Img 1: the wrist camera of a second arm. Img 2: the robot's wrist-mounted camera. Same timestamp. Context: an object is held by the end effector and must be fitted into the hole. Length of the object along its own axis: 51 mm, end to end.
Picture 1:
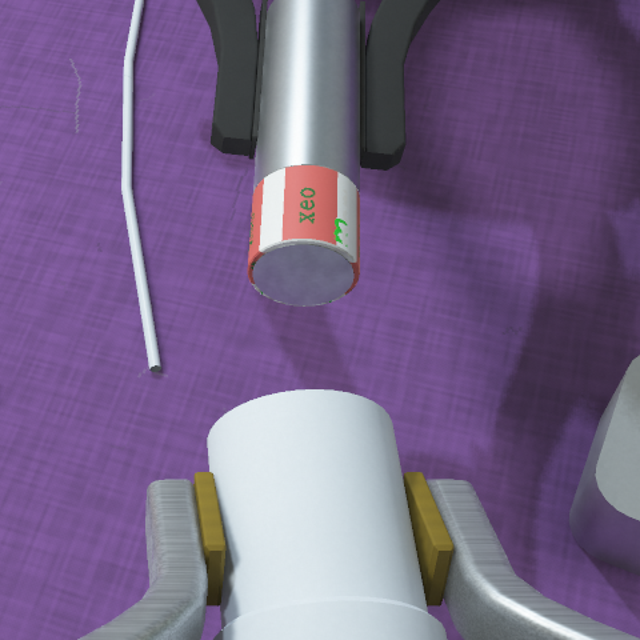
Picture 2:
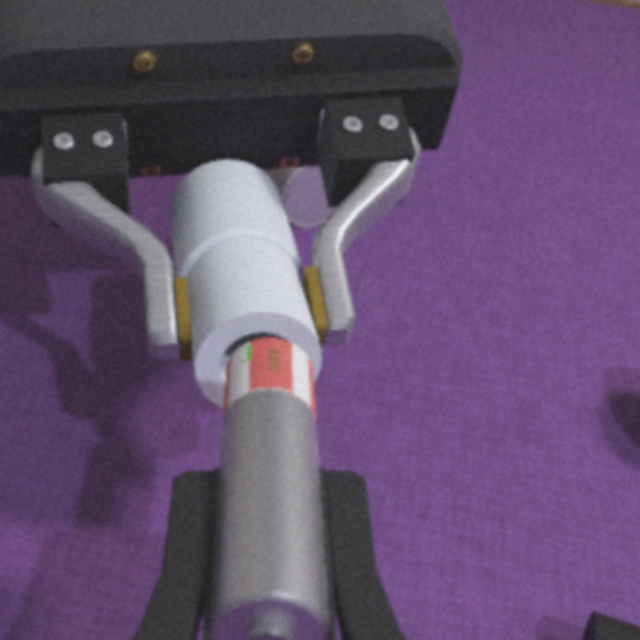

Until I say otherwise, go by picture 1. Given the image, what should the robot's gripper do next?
Tilt the object's back end 8 deg to the left, pivoting on its leading end. Shift the object 3.3 mm to the left and 11.3 mm further from the camera. Then push it straight in.
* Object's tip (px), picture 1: (302, 276)
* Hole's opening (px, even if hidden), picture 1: (299, 437)
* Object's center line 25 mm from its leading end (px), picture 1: (308, 136)
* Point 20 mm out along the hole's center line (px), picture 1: (282, 311)
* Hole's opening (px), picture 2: (258, 364)
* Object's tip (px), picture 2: (269, 372)
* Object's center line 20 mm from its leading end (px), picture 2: (269, 458)
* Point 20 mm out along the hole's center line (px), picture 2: (274, 438)
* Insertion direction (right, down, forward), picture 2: [-0.14, -0.50, 0.85]
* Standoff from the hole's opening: 17.3 mm
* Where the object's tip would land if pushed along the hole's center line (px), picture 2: (255, 312)
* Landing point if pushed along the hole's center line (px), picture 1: (319, 389)
